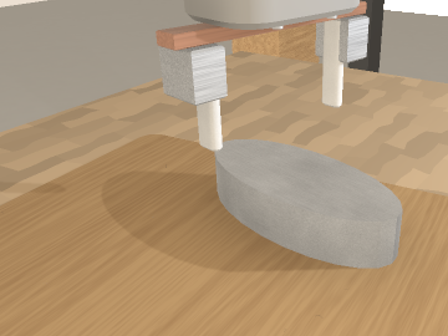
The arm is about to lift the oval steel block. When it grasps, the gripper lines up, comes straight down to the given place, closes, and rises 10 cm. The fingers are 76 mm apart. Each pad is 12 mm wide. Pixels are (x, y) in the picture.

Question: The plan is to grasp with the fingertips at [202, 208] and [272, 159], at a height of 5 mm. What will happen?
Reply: It slips out of the fingers as they lift.
